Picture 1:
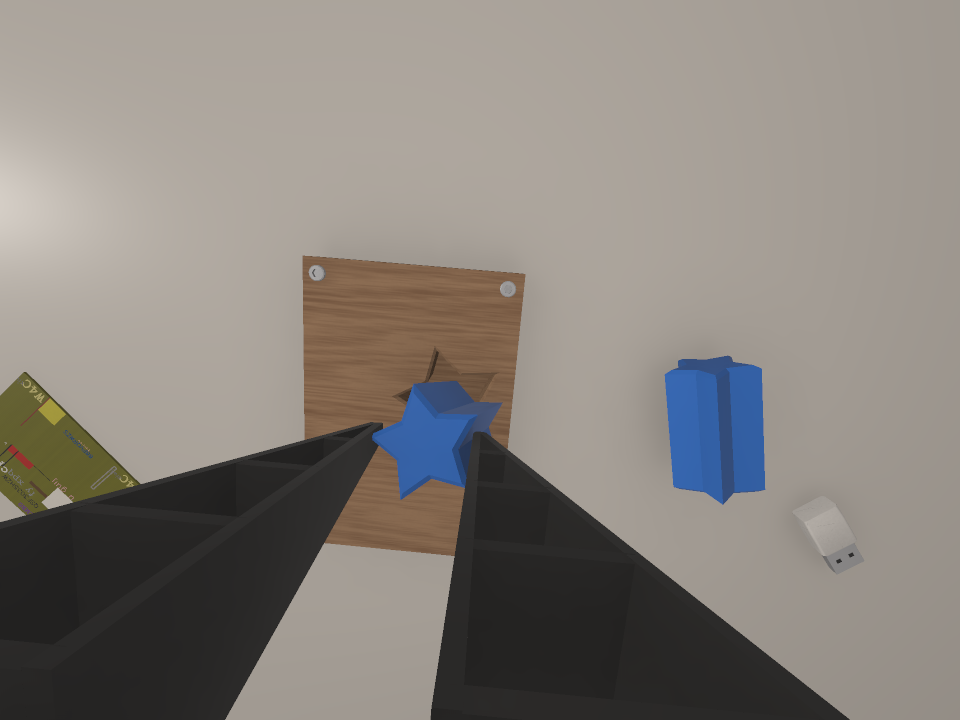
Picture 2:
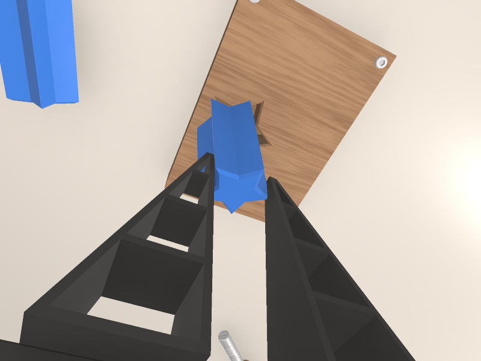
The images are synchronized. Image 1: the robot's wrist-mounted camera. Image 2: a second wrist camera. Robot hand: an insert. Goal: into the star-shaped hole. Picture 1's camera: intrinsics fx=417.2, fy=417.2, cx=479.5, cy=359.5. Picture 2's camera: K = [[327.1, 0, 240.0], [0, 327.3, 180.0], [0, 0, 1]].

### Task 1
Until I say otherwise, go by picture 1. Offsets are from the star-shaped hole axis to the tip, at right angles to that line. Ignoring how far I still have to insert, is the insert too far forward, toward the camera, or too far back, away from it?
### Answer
It's too far back.
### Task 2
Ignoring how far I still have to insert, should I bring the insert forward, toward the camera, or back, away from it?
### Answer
I should bring it forward.
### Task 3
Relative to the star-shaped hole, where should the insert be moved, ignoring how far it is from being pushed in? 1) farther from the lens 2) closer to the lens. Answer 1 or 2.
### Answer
2
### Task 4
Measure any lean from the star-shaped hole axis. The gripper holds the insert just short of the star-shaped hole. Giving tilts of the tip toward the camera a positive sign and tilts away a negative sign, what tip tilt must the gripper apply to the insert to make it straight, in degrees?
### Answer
+11°
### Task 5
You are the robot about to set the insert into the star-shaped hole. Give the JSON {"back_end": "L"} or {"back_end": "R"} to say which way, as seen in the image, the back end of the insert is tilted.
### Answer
{"back_end": "L"}
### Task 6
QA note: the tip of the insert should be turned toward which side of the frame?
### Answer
Left
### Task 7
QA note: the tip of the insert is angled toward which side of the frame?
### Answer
Right
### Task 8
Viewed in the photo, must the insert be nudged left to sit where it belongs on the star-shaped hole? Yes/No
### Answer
Yes
